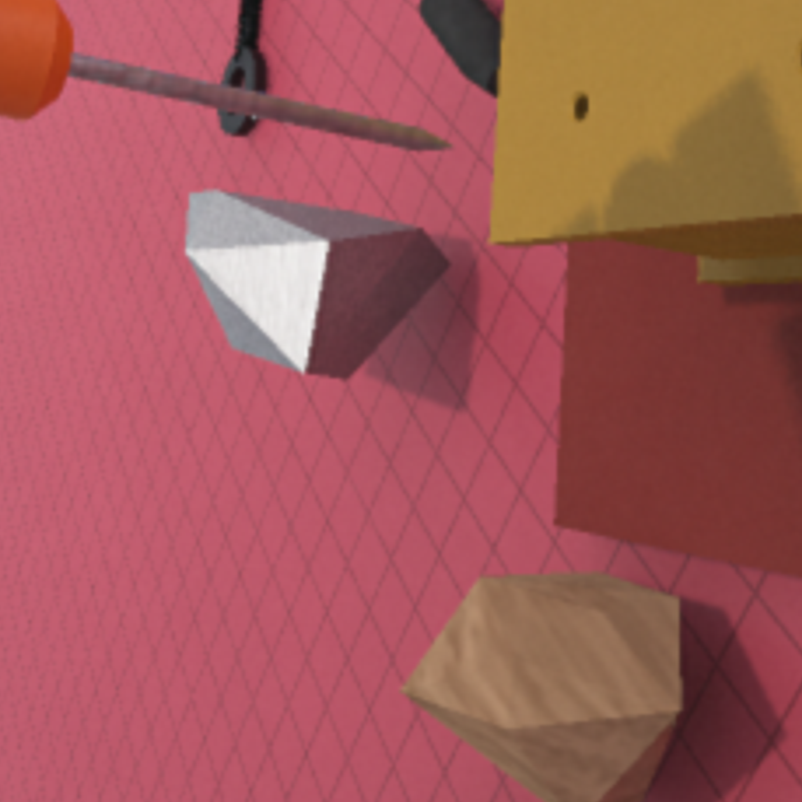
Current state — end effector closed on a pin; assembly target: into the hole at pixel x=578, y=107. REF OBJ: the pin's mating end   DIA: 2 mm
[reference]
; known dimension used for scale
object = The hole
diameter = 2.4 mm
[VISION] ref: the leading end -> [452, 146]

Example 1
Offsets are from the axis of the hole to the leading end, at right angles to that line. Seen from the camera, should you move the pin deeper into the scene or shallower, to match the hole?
Deeper
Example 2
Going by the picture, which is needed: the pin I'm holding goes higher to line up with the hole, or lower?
higher
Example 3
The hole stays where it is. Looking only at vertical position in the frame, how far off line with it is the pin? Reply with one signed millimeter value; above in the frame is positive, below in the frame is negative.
-6 mm
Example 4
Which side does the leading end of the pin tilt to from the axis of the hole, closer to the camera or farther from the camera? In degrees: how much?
Closer, 1°
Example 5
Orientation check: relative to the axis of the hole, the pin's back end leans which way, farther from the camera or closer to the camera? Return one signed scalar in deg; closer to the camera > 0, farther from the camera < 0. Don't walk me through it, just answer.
-1
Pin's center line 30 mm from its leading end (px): [115, 74]
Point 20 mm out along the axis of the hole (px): [384, 67]
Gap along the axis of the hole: 18 mm
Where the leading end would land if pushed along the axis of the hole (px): [636, 182]
